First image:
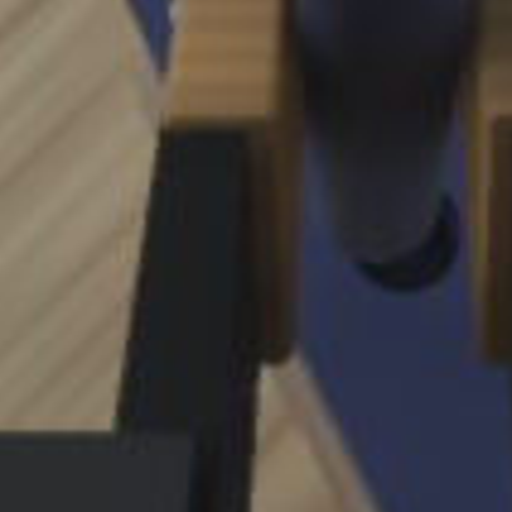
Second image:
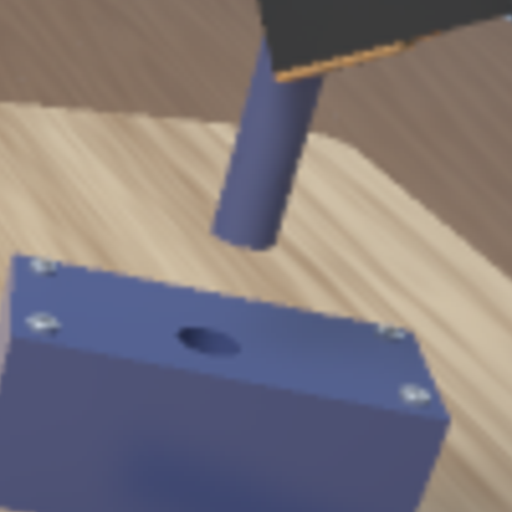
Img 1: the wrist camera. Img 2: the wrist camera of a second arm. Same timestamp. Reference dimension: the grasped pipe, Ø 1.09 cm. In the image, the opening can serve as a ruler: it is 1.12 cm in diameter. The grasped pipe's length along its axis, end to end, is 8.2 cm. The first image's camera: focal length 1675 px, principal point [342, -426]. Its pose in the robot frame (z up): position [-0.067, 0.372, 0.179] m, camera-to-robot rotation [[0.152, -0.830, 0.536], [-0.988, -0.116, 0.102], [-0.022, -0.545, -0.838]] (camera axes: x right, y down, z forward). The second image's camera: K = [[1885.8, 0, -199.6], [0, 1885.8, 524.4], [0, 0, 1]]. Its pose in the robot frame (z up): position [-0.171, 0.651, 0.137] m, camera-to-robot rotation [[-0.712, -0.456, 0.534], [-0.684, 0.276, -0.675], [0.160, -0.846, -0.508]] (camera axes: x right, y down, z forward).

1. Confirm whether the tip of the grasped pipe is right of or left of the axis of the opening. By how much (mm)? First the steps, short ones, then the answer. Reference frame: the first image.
Tip at [375, 196], opening at [403, 231]
Gap along the axis ≈ 20.5 mm
Pushed straight in, it lands at [376, 245]
Its miss has a component of 27.3 px left
Scale that way ≈ 10.47 px/mm
Offset = 27.3 / 10.47 = 2.6 mm
So: Left, 2.6 mm

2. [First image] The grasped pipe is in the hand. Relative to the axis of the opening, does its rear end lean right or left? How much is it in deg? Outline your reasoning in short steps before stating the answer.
Tip at [375, 196]
30 mm back along its center line: [379, 87]
If it were straight, that would be at [372, 97]
The difference has a component of 6.4 px right
At about 14.25 px/mm, that's 6.4 / 14.25 = 0.4 mm
Its rear end leans asin(0.4 / 30) = 1° that way, so its tip points left
So: Right, 1°

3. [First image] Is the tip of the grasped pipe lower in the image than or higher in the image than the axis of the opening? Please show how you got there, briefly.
Tip at [375, 196], opening at [403, 231]
Gap along the axis ≈ 20.5 mm
Pushed straight in, it lands at [376, 245]
Its miss has a component of 14.2 px down in the image
Scale that way ≈ 10.96 px/mm
Offset = 14.2 / 10.96 = 1.3 mm
So: Lower
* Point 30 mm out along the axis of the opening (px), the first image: [406, 152]
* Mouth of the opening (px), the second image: [208, 341]
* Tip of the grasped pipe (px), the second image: [243, 237]
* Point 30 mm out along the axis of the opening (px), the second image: [258, 177]
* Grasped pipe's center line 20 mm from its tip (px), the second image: [276, 120]
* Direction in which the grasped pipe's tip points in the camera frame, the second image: [-0.15, 0.86, 0.49]
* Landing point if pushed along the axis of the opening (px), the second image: [209, 348]

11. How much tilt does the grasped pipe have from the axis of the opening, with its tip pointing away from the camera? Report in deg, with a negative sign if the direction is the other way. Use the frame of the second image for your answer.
-1

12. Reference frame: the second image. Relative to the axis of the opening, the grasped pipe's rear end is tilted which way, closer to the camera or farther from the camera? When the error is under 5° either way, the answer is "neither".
neither
